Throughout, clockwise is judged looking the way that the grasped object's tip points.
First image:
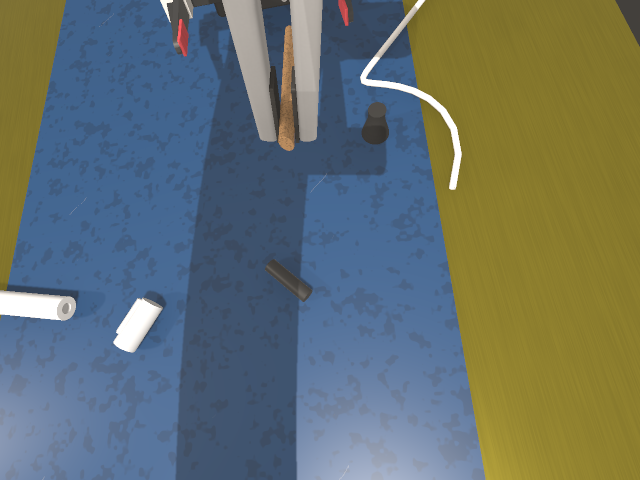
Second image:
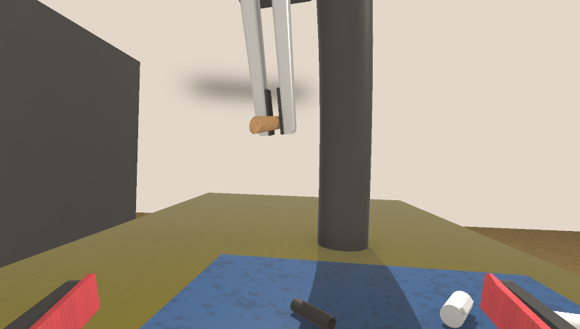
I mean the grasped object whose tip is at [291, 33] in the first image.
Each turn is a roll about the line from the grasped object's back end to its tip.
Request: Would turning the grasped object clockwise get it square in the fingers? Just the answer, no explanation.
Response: Yes
